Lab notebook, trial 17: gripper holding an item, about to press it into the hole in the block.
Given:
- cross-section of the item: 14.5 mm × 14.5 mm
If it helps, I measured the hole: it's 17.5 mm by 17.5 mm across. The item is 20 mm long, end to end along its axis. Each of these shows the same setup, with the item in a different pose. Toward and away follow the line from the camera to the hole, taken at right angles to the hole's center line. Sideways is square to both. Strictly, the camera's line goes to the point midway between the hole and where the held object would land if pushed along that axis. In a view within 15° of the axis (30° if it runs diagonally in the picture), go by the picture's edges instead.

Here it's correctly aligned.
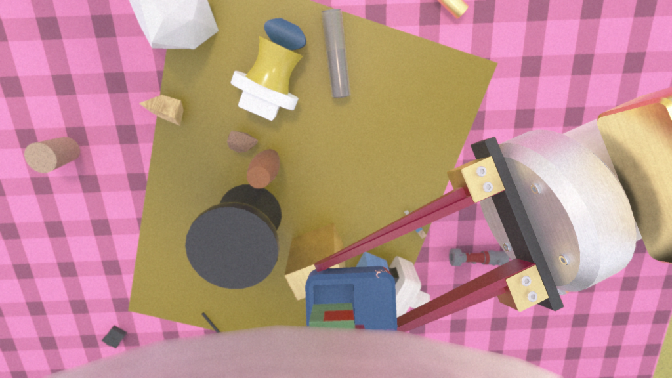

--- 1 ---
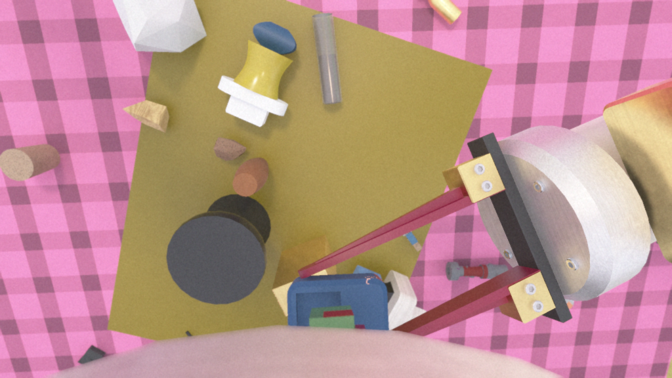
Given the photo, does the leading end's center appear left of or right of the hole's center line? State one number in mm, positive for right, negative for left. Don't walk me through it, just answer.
5.2
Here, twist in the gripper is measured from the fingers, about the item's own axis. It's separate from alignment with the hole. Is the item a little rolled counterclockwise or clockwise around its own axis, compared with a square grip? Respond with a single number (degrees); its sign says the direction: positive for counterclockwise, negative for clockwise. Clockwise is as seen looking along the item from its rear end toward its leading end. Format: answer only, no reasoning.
1.4
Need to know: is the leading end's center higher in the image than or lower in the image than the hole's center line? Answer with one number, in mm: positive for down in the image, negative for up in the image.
2.4
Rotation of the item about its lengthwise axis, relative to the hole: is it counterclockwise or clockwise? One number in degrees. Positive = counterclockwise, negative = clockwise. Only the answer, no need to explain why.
1.3
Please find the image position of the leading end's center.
(332, 326)
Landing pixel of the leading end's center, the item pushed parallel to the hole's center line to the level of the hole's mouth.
(332, 321)
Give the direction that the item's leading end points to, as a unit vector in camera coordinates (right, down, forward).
[-0.02, 0.14, 0.99]

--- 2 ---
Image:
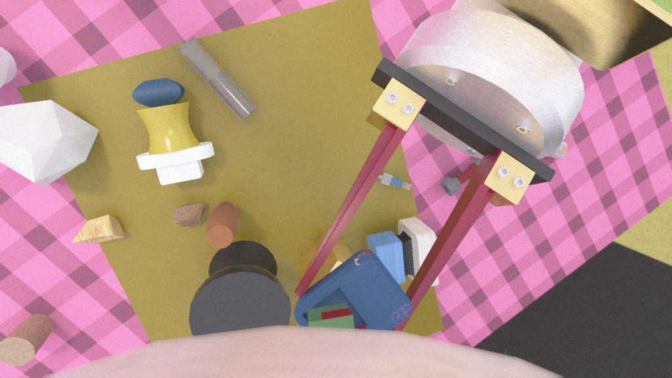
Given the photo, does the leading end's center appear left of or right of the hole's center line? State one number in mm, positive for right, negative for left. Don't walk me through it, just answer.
-1.8
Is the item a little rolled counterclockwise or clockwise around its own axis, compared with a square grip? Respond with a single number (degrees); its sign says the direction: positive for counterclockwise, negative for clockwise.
5.8
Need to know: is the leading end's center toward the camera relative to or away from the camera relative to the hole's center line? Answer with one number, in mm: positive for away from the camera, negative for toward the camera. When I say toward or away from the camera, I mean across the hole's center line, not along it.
1.4
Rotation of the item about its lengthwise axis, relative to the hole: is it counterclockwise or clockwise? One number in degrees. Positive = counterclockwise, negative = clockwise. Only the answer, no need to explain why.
-28.6
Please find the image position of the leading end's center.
(329, 325)
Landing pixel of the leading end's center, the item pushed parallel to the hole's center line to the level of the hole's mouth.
(329, 323)
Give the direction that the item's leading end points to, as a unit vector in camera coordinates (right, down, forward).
[-0.08, 0.10, 0.99]

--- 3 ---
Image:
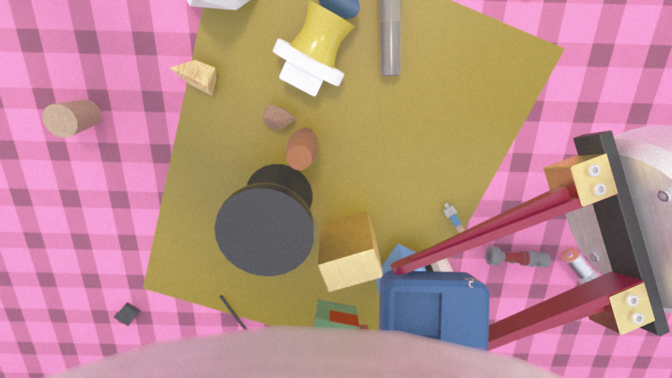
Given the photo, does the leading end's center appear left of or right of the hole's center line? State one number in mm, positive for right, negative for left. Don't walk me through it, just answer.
-30.8
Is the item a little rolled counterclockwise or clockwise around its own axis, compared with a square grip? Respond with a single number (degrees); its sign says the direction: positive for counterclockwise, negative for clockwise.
-13.4
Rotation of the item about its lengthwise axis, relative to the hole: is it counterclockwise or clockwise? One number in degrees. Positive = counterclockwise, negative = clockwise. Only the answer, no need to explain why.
-9.6
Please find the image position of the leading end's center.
(333, 321)
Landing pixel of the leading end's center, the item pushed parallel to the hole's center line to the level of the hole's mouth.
(333, 321)
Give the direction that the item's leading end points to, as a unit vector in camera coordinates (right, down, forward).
[0.00, -0.02, 1.00]

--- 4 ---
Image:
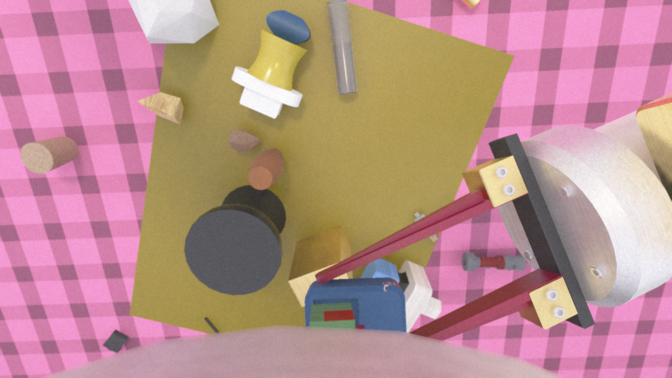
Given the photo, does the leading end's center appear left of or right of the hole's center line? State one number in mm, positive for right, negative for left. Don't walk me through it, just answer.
-1.8
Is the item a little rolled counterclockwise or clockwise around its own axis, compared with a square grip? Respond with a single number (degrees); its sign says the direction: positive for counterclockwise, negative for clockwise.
0.0
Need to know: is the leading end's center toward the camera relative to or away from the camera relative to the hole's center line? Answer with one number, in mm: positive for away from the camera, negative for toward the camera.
-1.6
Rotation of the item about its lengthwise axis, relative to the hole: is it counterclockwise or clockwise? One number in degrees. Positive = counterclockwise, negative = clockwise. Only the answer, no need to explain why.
0.0
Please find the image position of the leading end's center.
(331, 322)
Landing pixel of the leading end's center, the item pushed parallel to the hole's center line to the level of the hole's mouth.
(332, 316)
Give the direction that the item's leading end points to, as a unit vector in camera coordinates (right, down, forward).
[-0.04, 0.02, 1.00]

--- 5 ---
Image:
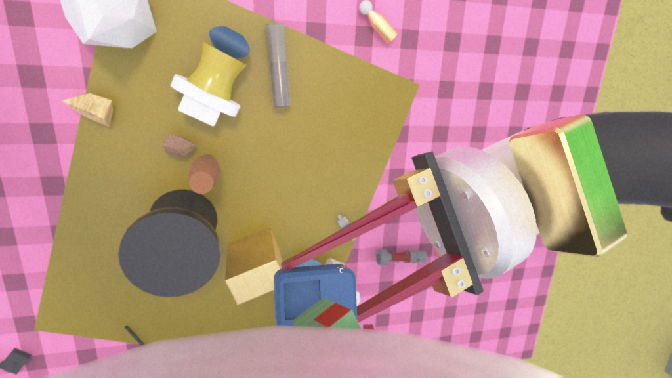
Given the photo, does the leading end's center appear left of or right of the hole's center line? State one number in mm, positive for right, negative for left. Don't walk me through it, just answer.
-0.3
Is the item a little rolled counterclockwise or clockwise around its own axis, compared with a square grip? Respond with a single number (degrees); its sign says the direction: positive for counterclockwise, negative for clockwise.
25.4
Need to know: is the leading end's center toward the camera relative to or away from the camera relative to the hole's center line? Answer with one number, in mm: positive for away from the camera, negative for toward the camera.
-1.6
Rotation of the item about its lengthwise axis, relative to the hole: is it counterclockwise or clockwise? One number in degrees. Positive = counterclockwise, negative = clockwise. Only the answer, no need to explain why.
25.2
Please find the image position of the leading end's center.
(316, 325)
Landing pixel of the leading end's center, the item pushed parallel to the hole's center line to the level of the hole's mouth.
(300, 297)
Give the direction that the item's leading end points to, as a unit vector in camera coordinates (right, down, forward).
[-0.49, 0.05, 0.87]
